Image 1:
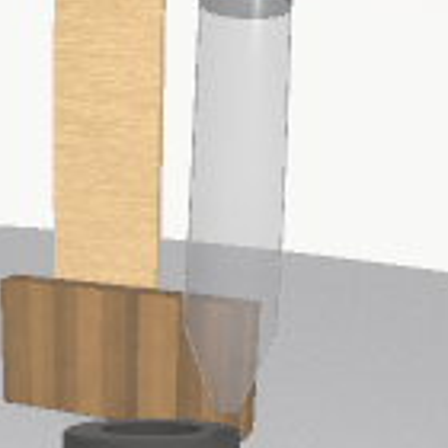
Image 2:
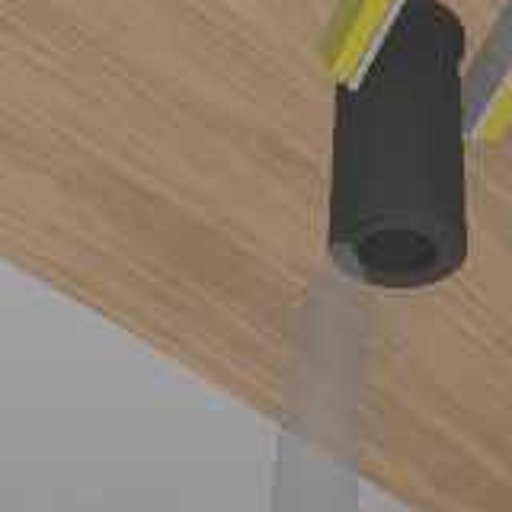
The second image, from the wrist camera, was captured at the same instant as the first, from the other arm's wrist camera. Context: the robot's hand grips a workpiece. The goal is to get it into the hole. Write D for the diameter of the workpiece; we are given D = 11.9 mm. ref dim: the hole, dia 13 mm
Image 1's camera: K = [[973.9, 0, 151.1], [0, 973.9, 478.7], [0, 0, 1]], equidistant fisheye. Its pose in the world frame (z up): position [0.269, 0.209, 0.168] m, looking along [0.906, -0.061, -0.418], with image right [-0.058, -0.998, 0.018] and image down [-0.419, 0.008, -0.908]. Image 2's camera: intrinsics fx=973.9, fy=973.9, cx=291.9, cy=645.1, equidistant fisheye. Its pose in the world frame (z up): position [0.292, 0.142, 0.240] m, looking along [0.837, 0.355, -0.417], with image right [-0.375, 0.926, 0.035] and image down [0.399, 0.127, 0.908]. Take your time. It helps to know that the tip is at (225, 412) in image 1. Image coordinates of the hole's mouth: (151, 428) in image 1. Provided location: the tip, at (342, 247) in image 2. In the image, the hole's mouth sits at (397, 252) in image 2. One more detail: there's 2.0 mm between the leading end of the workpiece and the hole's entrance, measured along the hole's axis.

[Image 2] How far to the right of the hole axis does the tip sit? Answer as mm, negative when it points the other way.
-9

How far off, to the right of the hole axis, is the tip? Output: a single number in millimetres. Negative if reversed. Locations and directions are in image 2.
-9

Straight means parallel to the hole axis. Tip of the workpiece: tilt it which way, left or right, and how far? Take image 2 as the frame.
3° to the left

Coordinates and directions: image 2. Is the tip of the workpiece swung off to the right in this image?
Yes.

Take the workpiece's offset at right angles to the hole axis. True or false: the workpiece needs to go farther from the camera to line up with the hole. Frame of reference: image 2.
True

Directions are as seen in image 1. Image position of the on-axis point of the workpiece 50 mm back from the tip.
(244, 27)

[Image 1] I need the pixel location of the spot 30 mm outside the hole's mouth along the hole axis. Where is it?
(151, 189)

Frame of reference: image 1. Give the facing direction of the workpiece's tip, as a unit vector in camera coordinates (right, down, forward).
[-0.05, 0.99, 0.16]

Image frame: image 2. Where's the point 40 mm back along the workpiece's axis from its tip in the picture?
(316, 482)

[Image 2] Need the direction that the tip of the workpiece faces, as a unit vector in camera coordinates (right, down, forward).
[0.11, -0.97, 0.19]

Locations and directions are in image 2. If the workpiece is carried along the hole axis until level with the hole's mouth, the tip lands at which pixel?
(342, 237)

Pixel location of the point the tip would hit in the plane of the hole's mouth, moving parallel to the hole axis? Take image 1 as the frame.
(225, 427)
